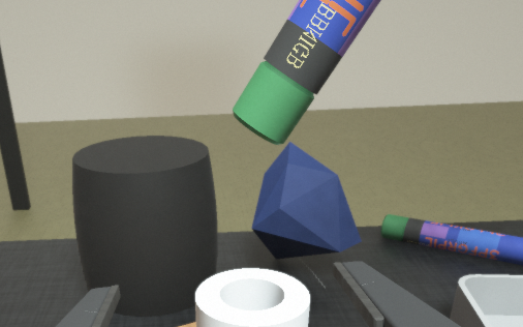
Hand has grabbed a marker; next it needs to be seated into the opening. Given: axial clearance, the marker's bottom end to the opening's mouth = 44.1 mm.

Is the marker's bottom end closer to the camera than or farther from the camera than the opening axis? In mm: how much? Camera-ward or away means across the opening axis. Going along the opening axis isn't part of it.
Farther, 1.6 mm

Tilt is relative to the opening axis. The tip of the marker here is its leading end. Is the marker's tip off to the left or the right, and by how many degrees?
The left, 33°

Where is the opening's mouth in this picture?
(252, 293)

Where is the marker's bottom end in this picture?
(256, 129)

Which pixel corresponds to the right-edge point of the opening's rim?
(284, 294)

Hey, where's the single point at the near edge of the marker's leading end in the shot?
(256, 134)

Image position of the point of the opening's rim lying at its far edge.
(252, 278)

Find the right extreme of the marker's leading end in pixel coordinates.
(278, 144)

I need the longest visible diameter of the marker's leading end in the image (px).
53 px

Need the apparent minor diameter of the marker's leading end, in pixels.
8 px

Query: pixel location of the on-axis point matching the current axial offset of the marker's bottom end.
(255, 131)

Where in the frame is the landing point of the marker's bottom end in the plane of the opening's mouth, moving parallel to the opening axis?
(252, 291)
